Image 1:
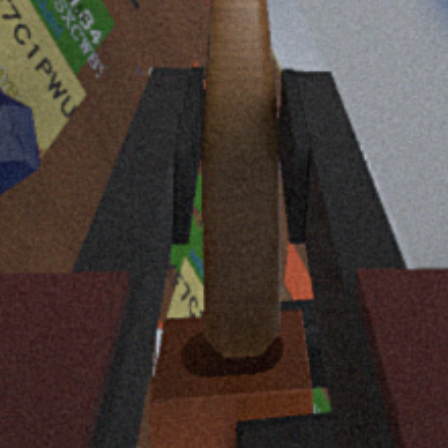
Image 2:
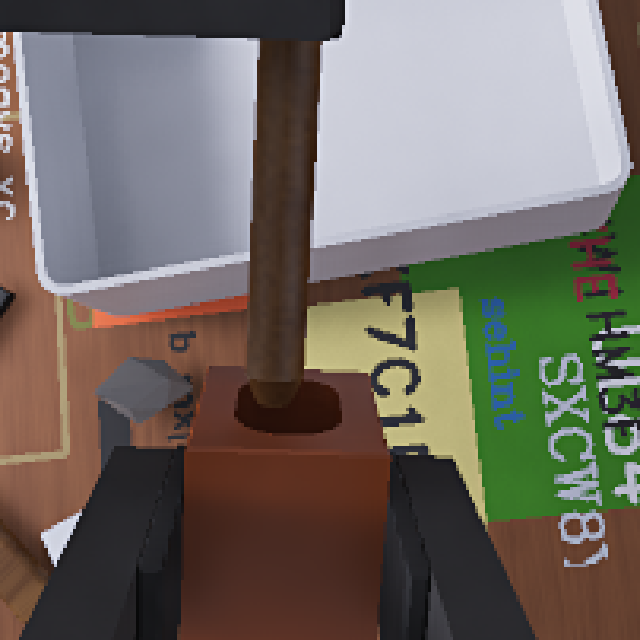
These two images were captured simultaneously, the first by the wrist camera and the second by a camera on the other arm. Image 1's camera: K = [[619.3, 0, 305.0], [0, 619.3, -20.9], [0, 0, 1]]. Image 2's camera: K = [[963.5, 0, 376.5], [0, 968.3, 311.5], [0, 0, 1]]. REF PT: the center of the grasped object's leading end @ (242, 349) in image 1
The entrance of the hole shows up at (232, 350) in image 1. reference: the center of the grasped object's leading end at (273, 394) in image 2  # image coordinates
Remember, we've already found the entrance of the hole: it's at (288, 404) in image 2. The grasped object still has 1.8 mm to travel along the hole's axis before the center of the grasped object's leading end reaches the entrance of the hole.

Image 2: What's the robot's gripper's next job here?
It's lined up and straight, so push it straight in.

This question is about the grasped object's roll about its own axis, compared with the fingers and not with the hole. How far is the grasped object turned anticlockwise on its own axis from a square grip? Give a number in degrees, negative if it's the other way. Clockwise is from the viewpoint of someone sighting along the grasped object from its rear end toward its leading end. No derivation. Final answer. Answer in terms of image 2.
0
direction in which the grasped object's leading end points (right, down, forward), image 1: [-0.01, 0.99, 0.17]
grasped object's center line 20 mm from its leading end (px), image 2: (281, 229)
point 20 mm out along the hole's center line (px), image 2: (297, 243)
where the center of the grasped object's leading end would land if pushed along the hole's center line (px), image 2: (273, 409)
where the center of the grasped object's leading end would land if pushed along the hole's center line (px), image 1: (242, 357)
